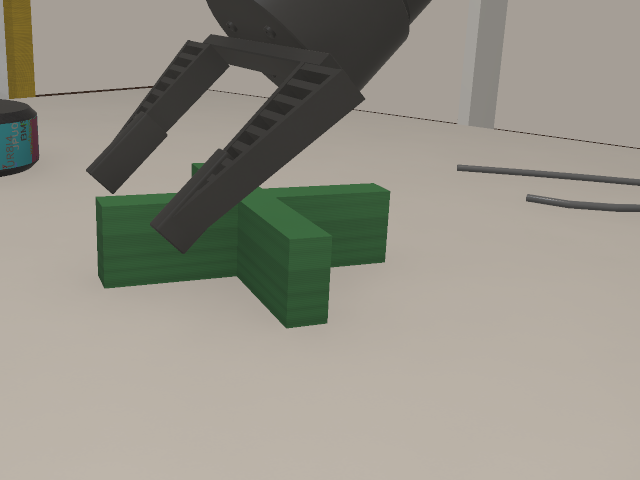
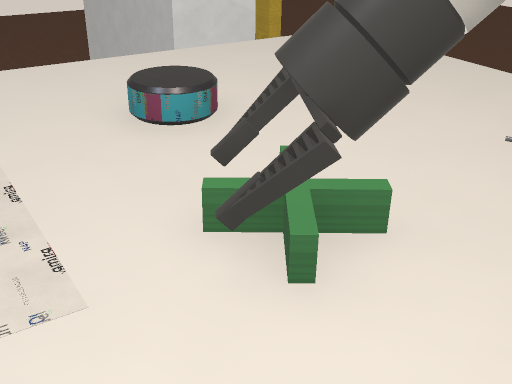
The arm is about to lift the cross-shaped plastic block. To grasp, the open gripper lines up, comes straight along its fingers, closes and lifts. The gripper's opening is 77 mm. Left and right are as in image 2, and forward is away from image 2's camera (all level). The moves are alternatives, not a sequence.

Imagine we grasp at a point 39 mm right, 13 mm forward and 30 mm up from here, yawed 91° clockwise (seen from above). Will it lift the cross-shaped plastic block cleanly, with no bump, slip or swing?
No

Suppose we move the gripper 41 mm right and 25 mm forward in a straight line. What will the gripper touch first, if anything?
The cross-shaped plastic block

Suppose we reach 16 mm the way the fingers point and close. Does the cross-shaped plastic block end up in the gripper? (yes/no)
yes

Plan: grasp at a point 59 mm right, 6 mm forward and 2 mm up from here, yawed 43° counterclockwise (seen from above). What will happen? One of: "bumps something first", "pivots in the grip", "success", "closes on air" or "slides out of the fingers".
slides out of the fingers

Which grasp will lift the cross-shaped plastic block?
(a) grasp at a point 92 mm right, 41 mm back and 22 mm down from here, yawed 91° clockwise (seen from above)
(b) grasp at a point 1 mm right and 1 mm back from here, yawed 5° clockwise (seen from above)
(b)

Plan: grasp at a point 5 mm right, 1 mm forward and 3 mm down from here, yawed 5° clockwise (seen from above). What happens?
It's held firmly, and lifts cleanly.
